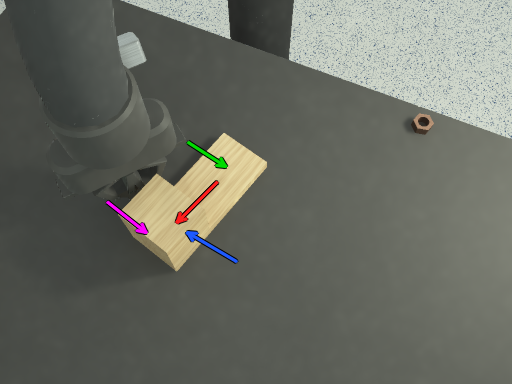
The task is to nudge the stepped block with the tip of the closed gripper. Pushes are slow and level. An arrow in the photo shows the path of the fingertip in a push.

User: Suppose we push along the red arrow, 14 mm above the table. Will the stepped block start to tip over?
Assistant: No
